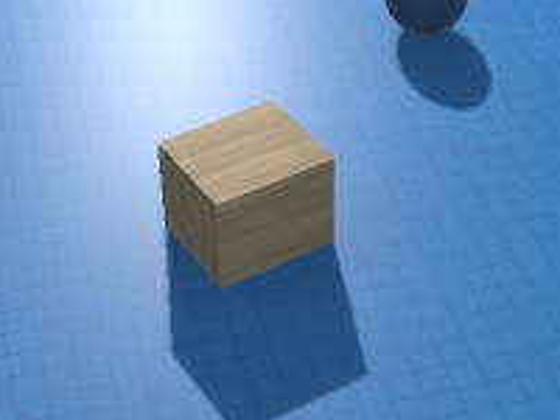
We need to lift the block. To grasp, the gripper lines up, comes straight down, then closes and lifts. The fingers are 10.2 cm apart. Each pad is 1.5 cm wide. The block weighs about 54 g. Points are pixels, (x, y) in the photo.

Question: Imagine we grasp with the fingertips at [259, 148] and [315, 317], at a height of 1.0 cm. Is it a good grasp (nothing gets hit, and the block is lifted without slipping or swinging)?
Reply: Yes.
